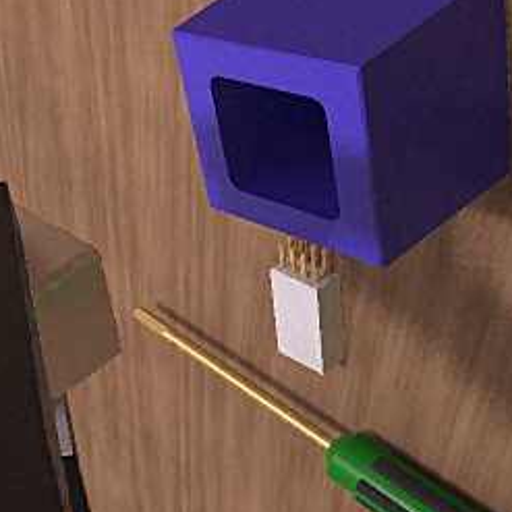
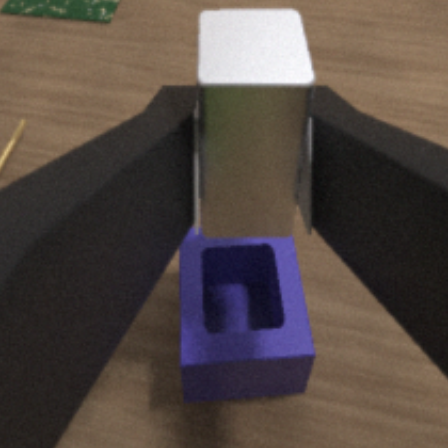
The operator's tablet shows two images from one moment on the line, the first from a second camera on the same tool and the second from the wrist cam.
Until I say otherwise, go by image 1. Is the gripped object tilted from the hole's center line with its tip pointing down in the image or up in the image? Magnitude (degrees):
1° down
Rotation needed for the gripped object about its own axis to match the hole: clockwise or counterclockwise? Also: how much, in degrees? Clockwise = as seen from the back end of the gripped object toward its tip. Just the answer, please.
4° counterclockwise
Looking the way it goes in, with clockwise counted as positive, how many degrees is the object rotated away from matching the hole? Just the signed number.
+4
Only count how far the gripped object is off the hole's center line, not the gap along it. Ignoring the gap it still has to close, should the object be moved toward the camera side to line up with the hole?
Yes
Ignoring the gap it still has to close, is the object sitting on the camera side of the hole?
No
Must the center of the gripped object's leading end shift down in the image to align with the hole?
yes
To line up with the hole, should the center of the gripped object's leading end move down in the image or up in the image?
down
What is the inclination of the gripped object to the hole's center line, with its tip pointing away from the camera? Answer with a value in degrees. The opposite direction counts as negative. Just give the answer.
-1
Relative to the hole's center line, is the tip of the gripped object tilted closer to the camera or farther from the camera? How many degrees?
1° closer
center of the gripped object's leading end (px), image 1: (66, 276)
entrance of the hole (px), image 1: (273, 147)
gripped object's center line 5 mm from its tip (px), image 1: (39, 294)
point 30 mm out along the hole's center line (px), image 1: (125, 254)
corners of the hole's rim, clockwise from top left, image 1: (207, 73), (324, 100), (341, 224), (230, 187)
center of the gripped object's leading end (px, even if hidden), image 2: (245, 195)
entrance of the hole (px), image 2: (241, 285)
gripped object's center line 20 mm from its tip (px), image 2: (247, 141)
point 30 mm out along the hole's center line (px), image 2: (244, 228)
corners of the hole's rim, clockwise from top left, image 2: (200, 247), (273, 242), (286, 328), (204, 334)
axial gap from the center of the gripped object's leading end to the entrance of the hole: 38.3 mm
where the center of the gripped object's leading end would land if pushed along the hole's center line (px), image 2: (240, 271)
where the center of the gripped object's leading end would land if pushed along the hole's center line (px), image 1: (254, 140)
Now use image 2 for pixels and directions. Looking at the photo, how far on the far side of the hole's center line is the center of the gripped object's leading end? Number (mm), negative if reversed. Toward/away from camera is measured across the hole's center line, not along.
3.6
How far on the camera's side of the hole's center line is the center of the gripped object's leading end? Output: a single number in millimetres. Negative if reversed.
-3.6
